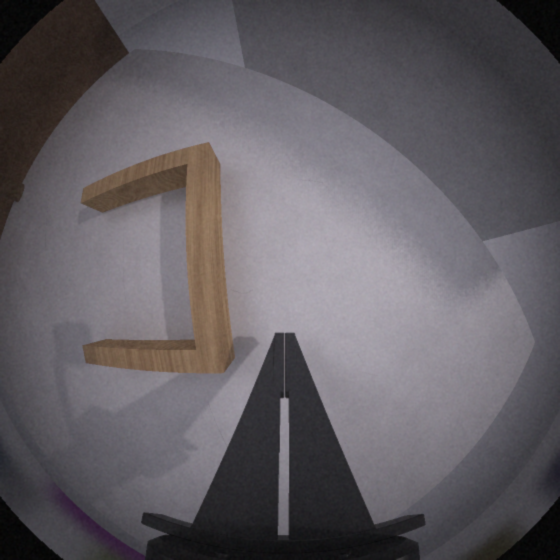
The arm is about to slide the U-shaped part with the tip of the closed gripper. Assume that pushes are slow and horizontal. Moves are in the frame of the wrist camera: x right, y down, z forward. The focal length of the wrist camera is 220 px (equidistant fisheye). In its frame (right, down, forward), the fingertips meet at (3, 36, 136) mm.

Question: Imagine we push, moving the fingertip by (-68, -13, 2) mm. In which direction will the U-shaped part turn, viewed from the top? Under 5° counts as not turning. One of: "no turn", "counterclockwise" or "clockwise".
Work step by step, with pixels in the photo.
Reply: The push goes from (284, 336) to (184, 314).
In the photo, it goes mostly left.
The center of mass is at (158, 259). Projected to the push's height, it's at (152, 257).
The push's line passes below the center of mass.
Pushing left, below the center of mass, turns it clockwise.
Answer: clockwise
